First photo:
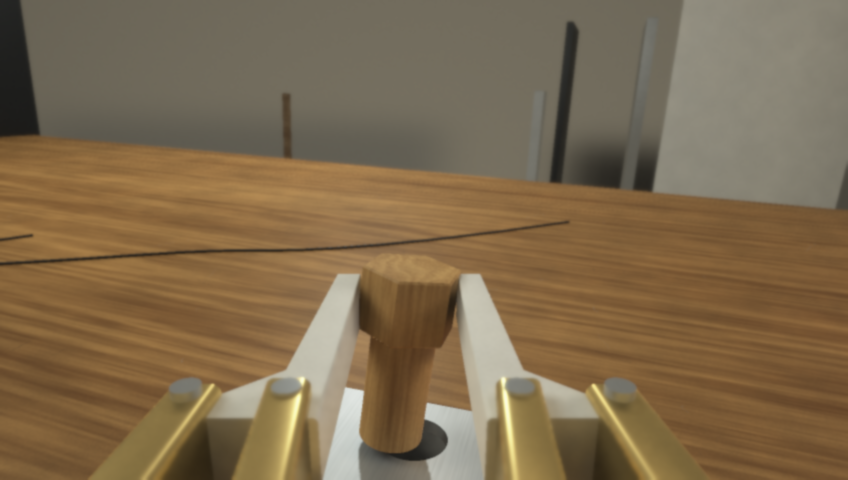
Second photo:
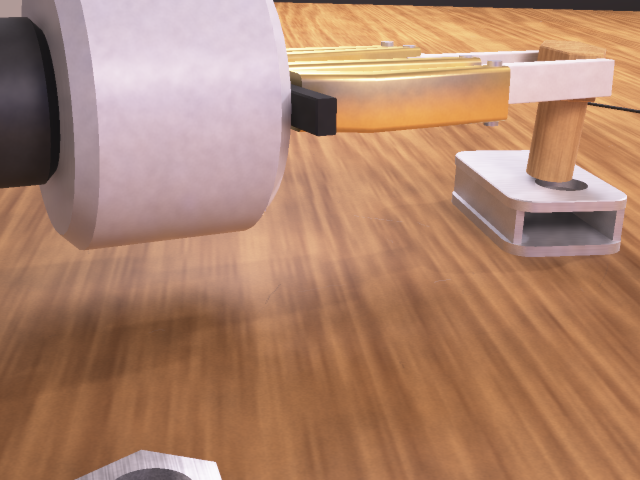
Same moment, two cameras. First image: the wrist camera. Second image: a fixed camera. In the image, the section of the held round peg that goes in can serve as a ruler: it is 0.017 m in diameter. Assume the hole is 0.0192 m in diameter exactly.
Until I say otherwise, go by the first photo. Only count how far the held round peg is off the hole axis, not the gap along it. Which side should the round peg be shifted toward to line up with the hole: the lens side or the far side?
the far side
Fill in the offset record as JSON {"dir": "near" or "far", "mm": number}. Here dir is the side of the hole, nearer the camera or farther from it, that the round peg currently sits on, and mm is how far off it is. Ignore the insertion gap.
{"dir": "near", "mm": 1}
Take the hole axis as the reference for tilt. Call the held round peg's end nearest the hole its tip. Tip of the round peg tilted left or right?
Left
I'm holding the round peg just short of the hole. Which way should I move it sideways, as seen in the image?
Right.
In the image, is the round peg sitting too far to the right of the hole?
No
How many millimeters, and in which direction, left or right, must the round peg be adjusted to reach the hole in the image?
6 mm, right
